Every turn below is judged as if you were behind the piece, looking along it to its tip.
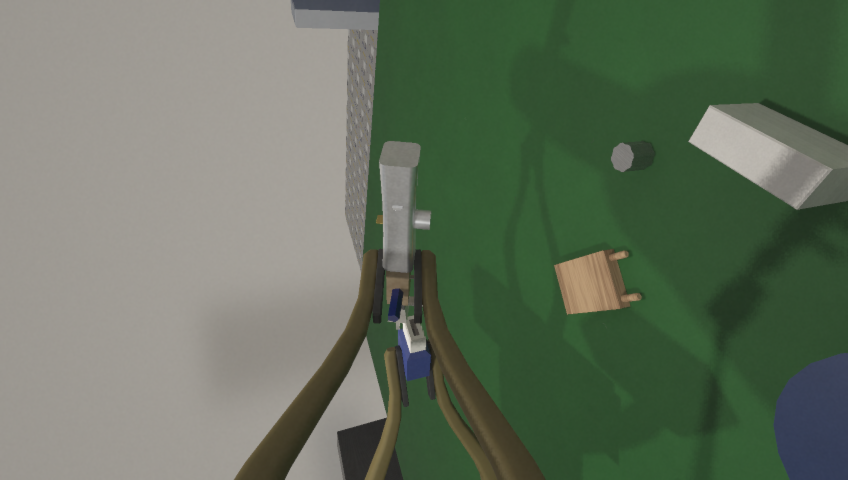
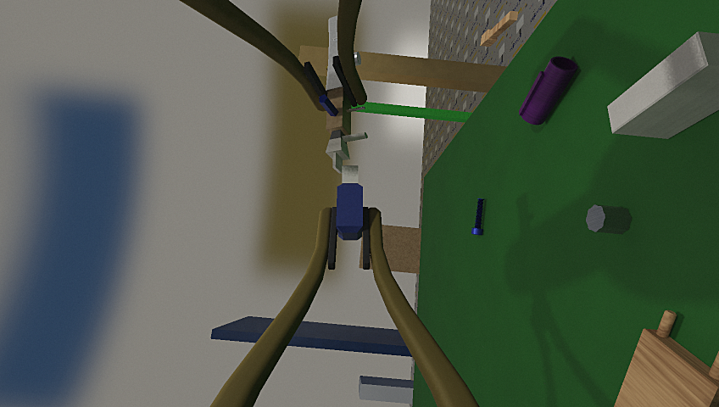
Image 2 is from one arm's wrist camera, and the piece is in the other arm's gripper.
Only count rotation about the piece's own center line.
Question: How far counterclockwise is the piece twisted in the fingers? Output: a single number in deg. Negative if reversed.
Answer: -5
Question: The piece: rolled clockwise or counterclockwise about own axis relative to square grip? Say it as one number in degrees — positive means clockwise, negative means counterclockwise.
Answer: 5
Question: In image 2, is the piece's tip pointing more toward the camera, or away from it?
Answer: Toward
